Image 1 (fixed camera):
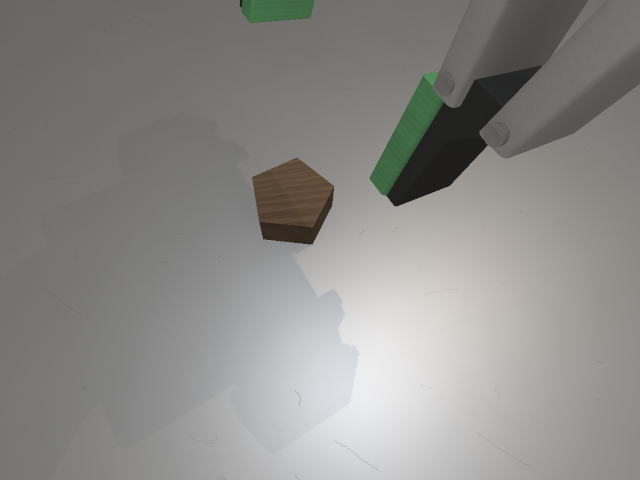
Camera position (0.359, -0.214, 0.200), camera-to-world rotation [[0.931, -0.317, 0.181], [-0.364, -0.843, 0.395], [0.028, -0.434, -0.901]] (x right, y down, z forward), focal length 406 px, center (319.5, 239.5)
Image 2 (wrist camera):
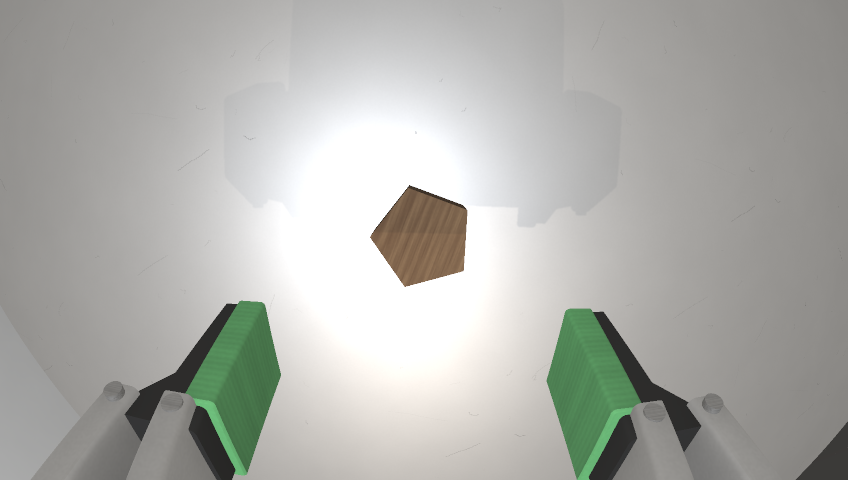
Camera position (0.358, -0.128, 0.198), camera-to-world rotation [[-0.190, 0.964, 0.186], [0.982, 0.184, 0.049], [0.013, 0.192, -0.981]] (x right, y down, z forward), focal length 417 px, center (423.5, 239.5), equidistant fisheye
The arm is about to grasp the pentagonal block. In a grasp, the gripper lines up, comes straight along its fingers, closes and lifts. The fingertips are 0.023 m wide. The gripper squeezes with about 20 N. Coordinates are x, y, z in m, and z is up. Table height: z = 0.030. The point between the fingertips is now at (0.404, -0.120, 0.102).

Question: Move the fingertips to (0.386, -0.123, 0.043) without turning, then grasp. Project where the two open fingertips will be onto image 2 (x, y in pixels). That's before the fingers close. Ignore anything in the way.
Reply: (322, 232) and (515, 236)

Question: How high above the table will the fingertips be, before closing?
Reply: 0.013 m

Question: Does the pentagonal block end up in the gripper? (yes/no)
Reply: yes
